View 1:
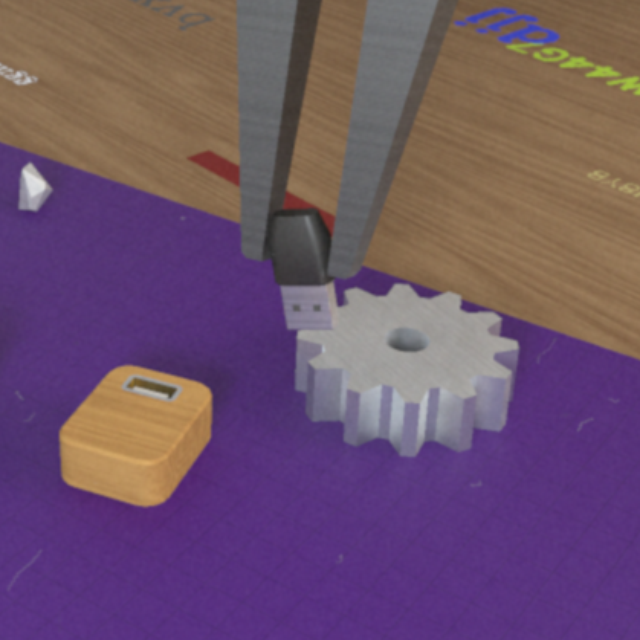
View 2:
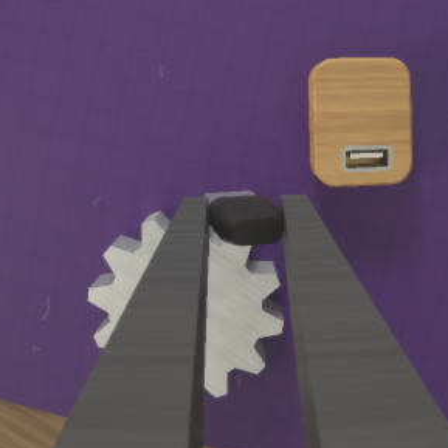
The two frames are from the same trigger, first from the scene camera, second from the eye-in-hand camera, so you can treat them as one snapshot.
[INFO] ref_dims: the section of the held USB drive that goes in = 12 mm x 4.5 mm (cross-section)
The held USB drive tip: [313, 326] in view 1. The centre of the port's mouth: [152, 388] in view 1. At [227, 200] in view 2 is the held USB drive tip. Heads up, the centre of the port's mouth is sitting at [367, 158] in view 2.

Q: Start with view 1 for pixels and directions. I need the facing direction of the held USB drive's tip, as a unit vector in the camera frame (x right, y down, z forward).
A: [0.18, 0.94, 0.30]
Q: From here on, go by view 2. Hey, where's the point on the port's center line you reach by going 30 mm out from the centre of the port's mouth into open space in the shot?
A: [390, 167]
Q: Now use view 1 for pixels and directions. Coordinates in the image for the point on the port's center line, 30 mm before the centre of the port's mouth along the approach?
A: [150, 287]
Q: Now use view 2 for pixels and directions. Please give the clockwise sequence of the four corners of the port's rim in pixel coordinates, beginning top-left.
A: [345, 150], [388, 148], [388, 166], [345, 168]
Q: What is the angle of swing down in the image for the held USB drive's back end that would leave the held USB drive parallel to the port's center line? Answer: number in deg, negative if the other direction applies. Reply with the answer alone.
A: -5
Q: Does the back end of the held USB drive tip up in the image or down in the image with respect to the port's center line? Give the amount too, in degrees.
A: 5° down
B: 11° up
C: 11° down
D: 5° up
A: A
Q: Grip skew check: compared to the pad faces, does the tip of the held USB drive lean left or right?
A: Left
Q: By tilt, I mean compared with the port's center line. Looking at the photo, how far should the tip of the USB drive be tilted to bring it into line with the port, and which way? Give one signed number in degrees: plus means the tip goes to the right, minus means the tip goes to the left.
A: 13°
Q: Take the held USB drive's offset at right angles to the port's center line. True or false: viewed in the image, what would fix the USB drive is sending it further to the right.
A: True
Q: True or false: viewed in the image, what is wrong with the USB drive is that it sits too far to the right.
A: False
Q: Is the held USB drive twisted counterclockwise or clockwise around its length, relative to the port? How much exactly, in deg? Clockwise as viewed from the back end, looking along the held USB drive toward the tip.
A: 0°
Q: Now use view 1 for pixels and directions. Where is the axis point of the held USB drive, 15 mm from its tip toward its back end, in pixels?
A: [304, 268]
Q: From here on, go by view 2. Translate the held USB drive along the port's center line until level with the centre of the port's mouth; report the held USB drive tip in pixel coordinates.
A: [229, 188]
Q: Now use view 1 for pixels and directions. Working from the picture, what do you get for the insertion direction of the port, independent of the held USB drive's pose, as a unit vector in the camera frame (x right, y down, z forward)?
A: [0.02, 0.88, 0.48]
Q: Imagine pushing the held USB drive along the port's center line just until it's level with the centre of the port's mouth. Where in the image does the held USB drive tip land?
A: [309, 409]
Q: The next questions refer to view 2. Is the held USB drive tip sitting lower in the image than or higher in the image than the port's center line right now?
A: Lower
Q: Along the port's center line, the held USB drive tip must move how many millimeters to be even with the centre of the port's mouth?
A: 24.7 mm
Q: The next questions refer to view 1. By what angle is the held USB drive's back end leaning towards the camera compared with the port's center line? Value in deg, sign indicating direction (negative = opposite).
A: -10
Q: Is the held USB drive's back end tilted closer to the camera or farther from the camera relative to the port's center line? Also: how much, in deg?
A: 10° farther
